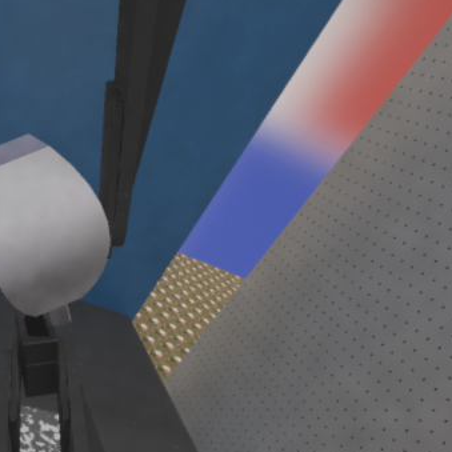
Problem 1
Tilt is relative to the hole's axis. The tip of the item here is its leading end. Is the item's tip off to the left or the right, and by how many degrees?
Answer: The right, 12°
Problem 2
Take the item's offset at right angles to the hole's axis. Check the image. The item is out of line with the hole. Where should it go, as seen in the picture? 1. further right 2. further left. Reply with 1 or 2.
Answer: 2
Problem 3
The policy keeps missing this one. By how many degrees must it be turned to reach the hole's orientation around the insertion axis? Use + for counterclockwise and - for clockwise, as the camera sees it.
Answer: -9°
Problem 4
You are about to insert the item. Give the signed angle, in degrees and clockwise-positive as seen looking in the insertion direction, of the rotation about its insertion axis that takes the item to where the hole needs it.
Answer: +9°
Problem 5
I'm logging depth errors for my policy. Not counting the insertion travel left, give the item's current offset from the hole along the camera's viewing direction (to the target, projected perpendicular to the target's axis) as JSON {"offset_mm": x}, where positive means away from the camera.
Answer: {"offset_mm": -1.2}
